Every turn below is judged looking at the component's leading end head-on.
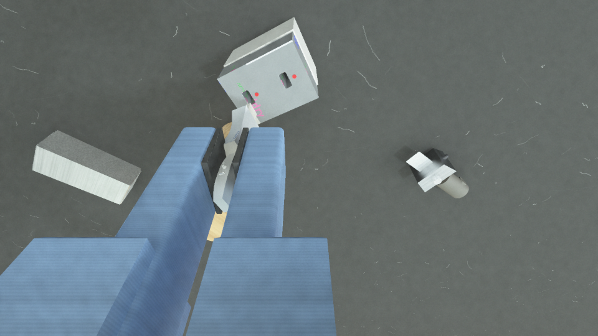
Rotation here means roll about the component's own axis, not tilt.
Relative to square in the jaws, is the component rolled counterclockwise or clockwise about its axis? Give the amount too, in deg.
Clockwise, 22°

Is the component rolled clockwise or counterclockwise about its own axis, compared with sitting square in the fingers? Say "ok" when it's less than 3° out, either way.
Clockwise
